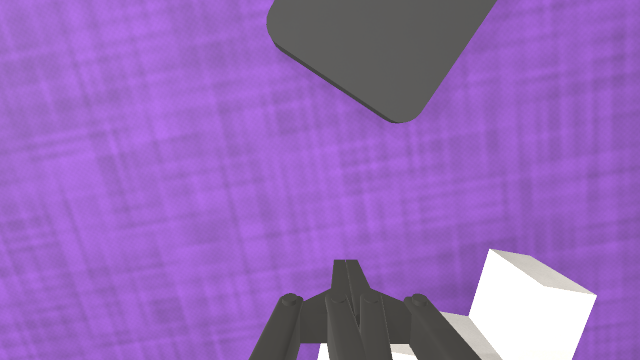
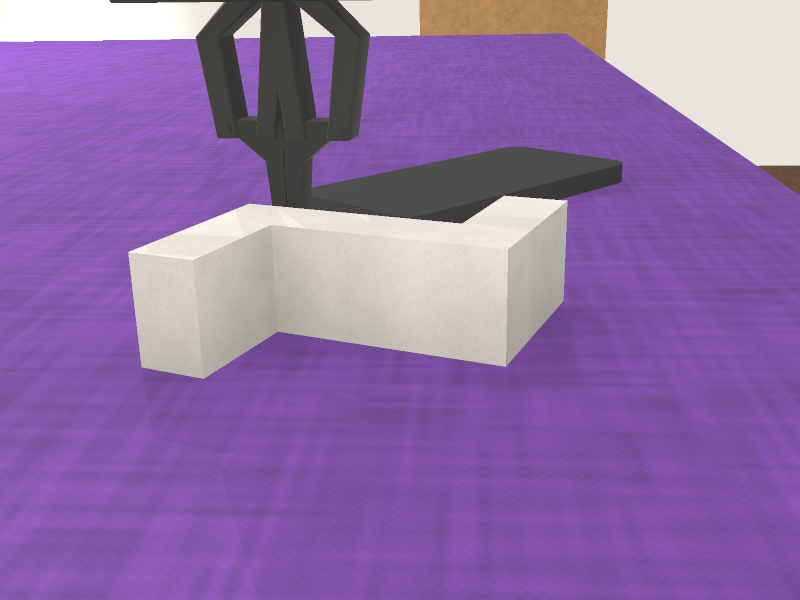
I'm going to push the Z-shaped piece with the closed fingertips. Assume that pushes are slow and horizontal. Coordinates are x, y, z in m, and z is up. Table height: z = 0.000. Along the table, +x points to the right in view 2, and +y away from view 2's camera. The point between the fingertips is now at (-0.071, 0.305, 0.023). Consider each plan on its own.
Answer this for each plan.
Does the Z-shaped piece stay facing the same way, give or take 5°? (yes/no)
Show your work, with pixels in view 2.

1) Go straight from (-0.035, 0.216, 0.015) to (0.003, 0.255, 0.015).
Center of mass: (367, 278)
Path: (390, 326) to (514, 280)
Looking along the push, its line passes 0.030 m right of the center of mass.
Pushing on the right turns it counterclockwise.
Answer: no

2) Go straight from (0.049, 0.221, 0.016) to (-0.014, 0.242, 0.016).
Center of mass: (367, 278)
Path: (695, 313) to (461, 292)
The line of the push goes through the center of mass.
That leaves almost no lever to turn it.
Answer: yes

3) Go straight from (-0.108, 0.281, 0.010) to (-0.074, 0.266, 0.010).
Center of mass: (367, 278)
Path: (178, 275) to (273, 287)
The line of the push goes through the center of mass.
That leaves almost no lever to turn it.
Answer: yes

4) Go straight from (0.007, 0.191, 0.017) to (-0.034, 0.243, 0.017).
Center of mass: (367, 278)
Path: (560, 350) to (394, 288)
Looking along the push, its line passes 0.001 m right of the center of mass.
The fingertip meets that side 64° from head-on, so it slides along it, and the force ends up right of the center of mass.
That turns it counterclockwise.
Answer: no

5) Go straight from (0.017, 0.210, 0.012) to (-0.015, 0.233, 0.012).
Center of mass: (367, 278)
Path: (585, 339) to (461, 313)
The line of the push goes through the center of mass.
That leaves almost no lever to turn it.
Answer: yes

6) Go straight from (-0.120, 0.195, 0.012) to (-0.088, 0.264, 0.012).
Center of mass: (367, 278)
Path: (59, 370) to (227, 284)
Looking along the push, its line passes 0.047 m left of the center of mass.
Pushing on the left turns it clockwise.
Answer: no
